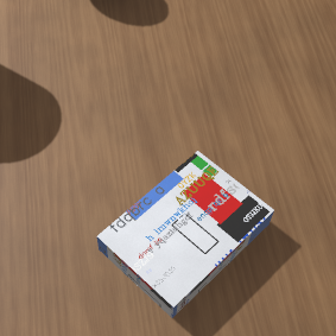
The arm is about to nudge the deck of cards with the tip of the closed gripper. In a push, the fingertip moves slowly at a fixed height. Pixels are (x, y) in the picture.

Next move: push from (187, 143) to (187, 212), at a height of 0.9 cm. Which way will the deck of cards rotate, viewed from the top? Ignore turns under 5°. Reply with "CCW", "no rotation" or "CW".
CW
